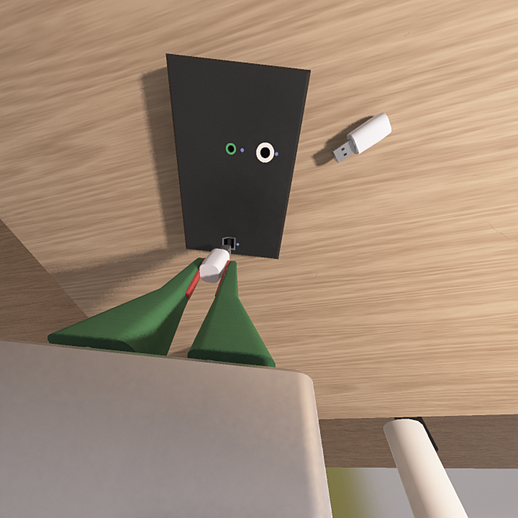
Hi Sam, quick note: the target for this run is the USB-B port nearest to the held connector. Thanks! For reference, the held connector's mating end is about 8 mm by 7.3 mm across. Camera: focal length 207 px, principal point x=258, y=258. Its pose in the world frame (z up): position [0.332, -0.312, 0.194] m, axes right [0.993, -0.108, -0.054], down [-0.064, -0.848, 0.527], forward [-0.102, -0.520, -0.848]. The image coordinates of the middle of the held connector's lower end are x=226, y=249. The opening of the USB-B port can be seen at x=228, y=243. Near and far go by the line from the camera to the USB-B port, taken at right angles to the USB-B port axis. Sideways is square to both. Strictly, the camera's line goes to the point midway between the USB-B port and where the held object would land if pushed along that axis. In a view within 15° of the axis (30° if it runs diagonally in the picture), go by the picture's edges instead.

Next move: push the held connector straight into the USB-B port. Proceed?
Not yet. Swing the held connector's back end 7° right, pivoting on its tip. Move the held connector 1 mm farther from the camera. Then push it straight in.
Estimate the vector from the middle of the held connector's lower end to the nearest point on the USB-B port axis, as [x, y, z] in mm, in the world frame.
[-0.2, -0.9, 0.0]
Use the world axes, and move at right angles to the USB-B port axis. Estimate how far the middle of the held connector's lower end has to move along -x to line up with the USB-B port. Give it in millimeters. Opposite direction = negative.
0
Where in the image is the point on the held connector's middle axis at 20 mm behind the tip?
x=216, y=263
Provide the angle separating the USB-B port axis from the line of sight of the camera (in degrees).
30
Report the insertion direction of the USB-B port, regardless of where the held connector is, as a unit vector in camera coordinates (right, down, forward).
[0.05, -0.53, 0.85]
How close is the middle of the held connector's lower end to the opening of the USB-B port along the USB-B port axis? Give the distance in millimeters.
12 mm
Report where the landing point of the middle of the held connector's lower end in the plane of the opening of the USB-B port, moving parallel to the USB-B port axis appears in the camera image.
x=228, y=242
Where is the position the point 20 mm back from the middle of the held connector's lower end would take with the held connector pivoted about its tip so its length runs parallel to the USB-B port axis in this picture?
x=220, y=265
